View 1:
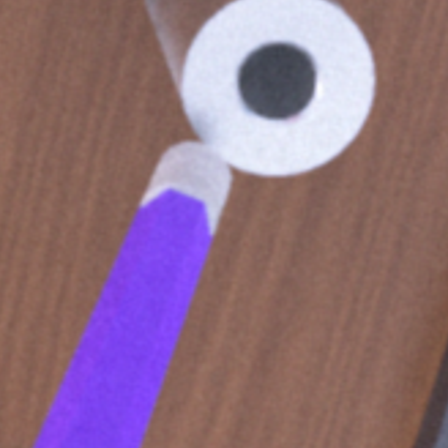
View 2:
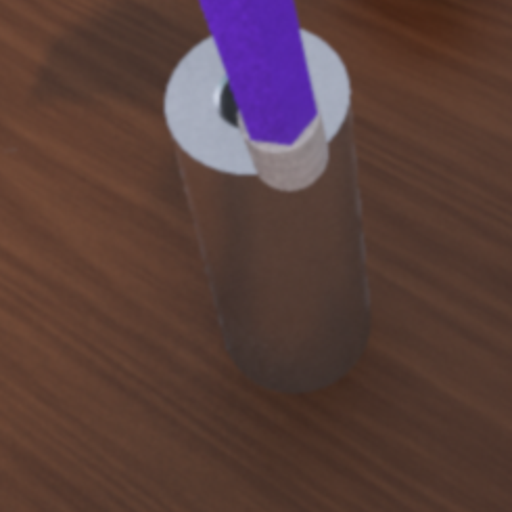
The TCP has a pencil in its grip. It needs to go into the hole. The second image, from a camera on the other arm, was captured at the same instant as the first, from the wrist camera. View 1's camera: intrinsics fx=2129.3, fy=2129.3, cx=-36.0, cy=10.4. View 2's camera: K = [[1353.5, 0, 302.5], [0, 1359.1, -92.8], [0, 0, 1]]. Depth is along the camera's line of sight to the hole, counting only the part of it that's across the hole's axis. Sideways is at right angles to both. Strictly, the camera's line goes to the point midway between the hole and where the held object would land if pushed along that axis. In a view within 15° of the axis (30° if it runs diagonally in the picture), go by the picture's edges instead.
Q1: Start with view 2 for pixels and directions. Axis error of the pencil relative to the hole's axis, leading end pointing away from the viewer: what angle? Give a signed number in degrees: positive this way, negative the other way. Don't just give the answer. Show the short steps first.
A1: If it were straight, the pencil would be seen about 34° from end-on
It's seen about 20° from end-on
Its back end leans 34 - 20 = 14° toward the viewer, so its leading end points away from the viewer
So: 14
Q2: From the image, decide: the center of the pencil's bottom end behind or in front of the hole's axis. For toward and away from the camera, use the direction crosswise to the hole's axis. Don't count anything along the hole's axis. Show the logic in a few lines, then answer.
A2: View 2: leading end at [291, 156], hole at [257, 95]
View 1: leading end at [195, 172], hole at [278, 83]
Let g be the gap along the axis, d the offset away from view 2's camera, and s the offset to the right in view 2
s ≈ 2.3 mm
In view 2 it looks -6.2 mm out along the axis: 0.6 g + 0.8 d - 0.01 s = -6.2
In view 1 it looks -11.3 mm across the axis (right is positive): 1.0 d + 0.01 s = -11.3
Solving: g = 4.8 mm, d = -11.3 mm
So: in front
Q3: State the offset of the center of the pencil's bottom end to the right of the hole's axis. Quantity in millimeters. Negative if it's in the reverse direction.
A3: 2.3
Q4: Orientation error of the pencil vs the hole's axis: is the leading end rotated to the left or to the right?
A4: right
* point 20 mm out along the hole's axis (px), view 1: [310, 140]
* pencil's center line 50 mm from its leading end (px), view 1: [98, 417]
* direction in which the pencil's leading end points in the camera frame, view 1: [0.25, -0.30, 0.92]
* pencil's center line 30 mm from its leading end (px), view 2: [252, 24]
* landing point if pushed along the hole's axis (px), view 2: [295, 184]
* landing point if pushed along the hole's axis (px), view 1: [190, 158]
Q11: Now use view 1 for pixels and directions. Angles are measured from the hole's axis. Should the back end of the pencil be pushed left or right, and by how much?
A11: Right, 15°
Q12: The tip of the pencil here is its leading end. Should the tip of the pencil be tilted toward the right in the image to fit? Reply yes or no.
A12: no
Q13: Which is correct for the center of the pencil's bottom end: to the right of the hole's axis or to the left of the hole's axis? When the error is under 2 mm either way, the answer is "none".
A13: left
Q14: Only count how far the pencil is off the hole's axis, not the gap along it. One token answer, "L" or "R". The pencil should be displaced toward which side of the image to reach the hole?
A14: R
